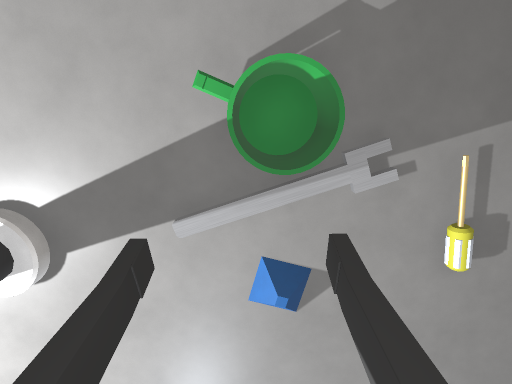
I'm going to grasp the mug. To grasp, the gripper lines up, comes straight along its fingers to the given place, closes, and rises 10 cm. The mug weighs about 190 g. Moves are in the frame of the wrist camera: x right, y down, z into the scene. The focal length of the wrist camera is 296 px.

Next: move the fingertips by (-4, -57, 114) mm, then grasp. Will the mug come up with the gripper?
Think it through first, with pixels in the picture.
Open fingertips: (194, 156) and (289, 154)
Their height above the table: 32 mm
Way in: a finger hits the mug at (296, 172).
Answer: No.

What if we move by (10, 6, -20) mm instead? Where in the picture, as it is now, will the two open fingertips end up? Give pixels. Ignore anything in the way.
(158, 281) and (366, 276)

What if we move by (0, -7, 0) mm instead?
(151, 238) and (327, 234)

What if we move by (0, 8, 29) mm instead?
(169, 258) and (314, 254)

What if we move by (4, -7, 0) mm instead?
(159, 238) and (335, 234)

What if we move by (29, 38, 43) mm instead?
(225, 303) and (358, 300)

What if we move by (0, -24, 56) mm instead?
(182, 197) and (305, 194)

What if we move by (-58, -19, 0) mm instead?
(21, 210) and (196, 206)
